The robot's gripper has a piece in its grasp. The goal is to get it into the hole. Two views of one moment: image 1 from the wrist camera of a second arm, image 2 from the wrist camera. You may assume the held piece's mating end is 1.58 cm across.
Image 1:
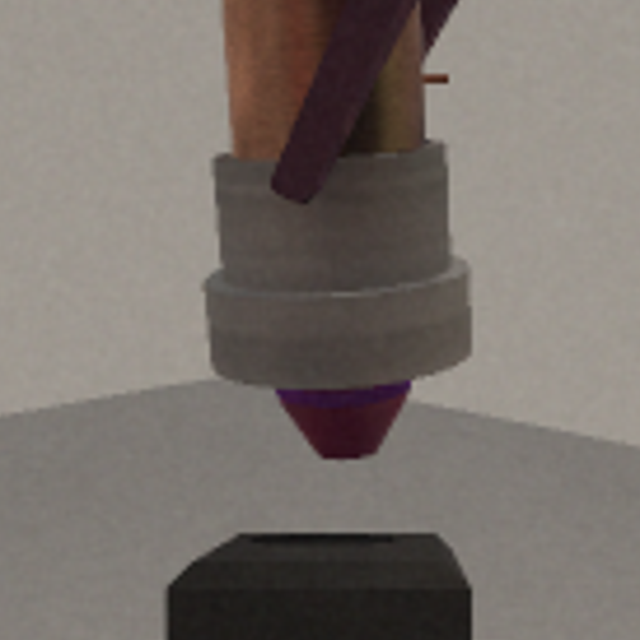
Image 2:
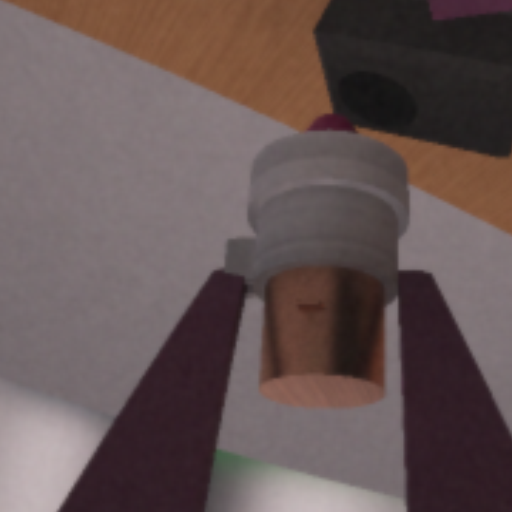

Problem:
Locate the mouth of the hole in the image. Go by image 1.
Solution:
(323, 539)

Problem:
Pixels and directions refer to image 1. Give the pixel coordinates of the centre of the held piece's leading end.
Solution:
(347, 449)

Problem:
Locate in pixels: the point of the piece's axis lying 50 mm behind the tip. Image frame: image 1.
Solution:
(322, 30)

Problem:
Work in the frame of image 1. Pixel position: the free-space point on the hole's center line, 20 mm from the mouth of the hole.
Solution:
(322, 368)

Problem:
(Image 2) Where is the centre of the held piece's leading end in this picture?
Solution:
(332, 125)

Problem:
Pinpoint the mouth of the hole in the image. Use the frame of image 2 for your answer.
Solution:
(377, 100)

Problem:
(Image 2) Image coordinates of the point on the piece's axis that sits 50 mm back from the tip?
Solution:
(322, 364)

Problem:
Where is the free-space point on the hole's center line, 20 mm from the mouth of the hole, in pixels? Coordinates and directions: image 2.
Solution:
(343, 176)

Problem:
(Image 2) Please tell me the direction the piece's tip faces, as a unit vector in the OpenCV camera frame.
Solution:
[0.01, -0.91, 0.40]

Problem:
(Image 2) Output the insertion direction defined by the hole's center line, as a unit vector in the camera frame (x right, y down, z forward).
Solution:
[0.33, -0.86, 0.38]

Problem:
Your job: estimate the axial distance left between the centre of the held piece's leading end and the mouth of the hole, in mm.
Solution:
10.4 mm

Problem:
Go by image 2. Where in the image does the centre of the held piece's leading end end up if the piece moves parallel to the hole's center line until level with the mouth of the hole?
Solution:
(350, 87)

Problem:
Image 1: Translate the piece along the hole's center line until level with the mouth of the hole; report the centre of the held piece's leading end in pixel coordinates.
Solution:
(347, 535)

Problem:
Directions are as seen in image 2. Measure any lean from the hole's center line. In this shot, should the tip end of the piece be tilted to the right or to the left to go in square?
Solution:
It should be tilted to the right.

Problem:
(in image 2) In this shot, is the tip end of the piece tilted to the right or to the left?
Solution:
It's tilted to the left.

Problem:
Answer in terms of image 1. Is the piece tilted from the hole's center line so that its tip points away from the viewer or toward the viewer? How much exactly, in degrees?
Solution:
Away, 18.7 degrees

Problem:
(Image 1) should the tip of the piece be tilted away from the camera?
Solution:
no
